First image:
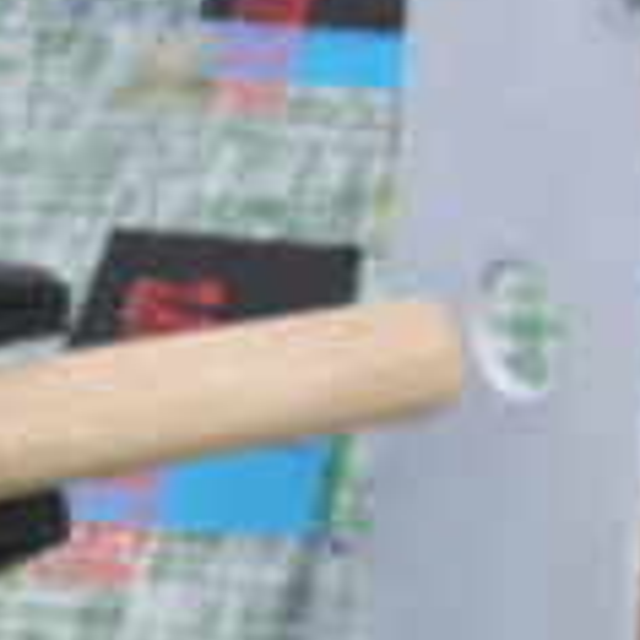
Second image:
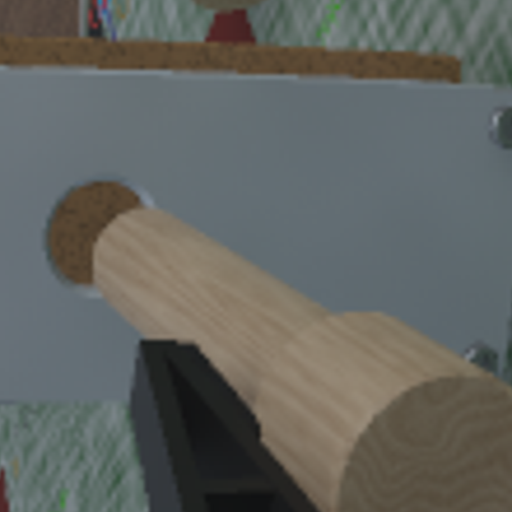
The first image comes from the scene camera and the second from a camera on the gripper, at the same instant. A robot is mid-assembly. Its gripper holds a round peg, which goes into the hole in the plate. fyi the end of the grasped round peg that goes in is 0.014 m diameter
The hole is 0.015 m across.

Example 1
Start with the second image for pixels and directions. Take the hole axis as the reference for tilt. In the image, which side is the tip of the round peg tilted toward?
Right
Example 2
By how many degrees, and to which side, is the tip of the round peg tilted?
3° to the right
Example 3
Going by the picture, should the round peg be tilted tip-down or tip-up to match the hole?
tip-up
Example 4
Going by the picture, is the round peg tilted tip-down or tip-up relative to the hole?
tip-down
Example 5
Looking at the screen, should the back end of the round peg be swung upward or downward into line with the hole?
downward
